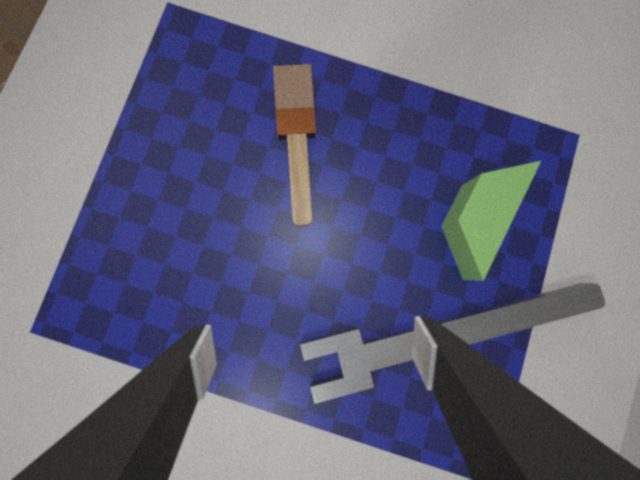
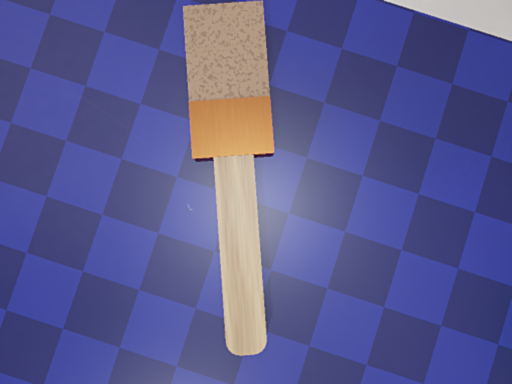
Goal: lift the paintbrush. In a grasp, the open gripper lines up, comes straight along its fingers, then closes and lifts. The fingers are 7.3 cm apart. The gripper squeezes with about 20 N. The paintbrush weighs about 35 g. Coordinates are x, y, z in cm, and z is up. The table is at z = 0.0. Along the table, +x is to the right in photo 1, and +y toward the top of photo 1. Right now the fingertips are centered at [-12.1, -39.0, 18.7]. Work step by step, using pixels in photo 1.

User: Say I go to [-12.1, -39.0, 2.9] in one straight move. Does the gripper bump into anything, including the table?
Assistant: Path of the gripper's tip: [314, 340] to [313, 301]
Height above the table: 18.7 cm to 2.9 cm
Nothing is in the way.
Answer: No.
